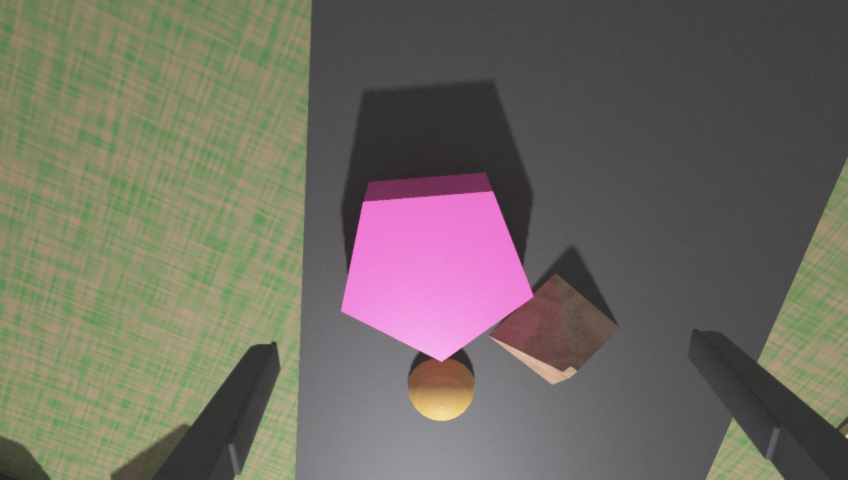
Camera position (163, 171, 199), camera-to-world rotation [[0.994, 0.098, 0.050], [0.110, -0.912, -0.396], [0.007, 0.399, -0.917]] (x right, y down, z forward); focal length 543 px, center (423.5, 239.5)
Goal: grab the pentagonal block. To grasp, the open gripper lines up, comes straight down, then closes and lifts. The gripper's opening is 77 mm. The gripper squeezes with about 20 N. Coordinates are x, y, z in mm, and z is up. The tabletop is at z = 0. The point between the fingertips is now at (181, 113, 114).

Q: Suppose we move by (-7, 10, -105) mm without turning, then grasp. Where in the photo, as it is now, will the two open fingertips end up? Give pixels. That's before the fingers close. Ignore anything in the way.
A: (329, 156) and (545, 149)

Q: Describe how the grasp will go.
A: The fingers miss it, and close on air.

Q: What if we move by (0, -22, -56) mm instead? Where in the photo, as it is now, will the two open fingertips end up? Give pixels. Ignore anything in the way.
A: (323, 306) and (581, 298)

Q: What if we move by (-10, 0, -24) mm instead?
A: (258, 287) and (596, 277)

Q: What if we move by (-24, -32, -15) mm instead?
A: (191, 421) and (520, 411)

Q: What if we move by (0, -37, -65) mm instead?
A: (325, 331) and (563, 323)

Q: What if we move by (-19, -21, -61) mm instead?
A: (262, 286) and (515, 278)

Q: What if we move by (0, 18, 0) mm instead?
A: (279, 271) and (720, 258)
